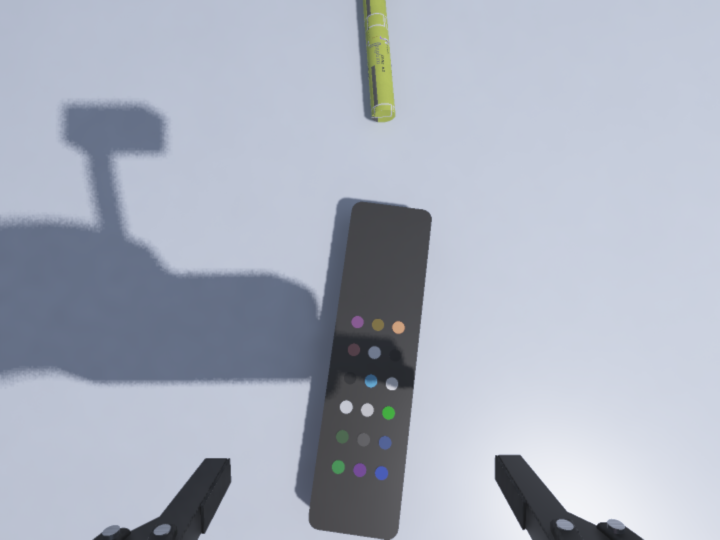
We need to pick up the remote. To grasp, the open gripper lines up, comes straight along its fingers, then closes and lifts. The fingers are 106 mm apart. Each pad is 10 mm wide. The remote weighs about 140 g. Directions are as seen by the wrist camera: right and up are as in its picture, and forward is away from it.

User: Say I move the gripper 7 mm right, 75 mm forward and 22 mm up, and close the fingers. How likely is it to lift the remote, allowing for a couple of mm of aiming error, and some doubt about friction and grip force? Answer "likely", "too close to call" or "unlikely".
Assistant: too close to call
